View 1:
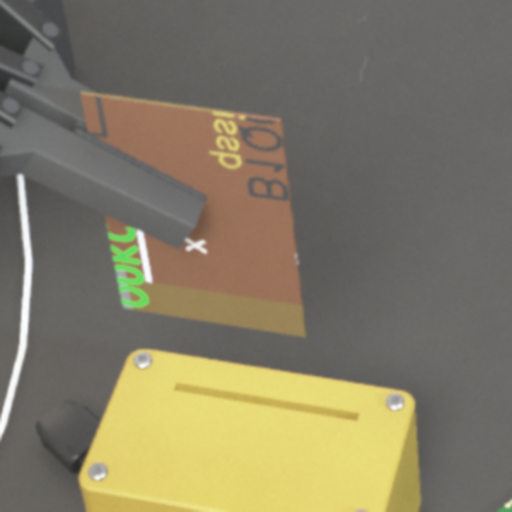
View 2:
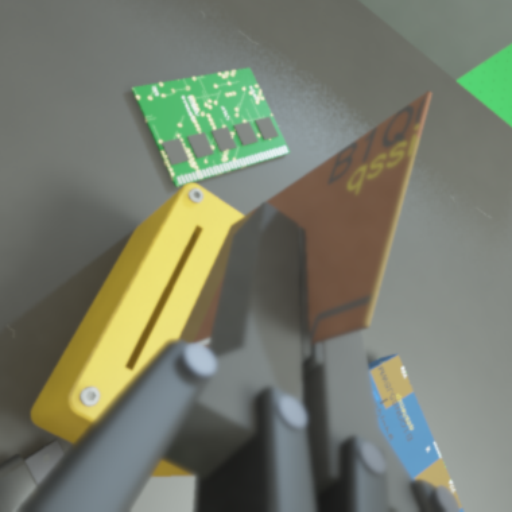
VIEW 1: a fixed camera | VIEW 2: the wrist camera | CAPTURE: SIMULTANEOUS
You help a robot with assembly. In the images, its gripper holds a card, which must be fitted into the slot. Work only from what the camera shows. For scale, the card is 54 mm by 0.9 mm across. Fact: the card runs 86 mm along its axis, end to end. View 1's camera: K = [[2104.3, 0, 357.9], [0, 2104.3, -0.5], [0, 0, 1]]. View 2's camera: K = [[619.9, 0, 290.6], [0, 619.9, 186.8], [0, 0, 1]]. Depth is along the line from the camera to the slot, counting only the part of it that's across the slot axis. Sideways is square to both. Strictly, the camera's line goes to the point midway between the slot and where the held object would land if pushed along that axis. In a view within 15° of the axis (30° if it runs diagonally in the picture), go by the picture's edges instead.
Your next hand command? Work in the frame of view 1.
Shift the card 11 mm right and 5 mm closer to the camera. Then slide it straight in.
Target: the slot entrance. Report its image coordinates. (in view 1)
(265, 401)
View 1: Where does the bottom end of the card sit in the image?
(214, 321)
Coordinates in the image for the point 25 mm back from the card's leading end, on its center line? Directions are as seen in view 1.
(204, 263)
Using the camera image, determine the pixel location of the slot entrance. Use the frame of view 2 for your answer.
(167, 292)
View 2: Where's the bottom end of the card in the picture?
(196, 301)
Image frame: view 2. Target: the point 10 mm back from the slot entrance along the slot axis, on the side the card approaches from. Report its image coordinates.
(179, 284)
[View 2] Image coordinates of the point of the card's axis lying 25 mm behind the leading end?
(239, 278)
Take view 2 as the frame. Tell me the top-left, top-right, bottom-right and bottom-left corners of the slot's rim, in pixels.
(196, 224), (203, 228), (132, 371), (124, 367)
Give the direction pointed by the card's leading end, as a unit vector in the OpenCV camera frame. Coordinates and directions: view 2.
[-0.54, 0.36, 0.76]
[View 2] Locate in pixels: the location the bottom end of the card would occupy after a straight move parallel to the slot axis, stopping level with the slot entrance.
(151, 324)
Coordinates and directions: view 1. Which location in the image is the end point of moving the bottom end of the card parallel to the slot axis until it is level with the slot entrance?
(225, 395)
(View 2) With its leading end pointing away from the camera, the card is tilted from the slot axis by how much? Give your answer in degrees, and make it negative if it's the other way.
0
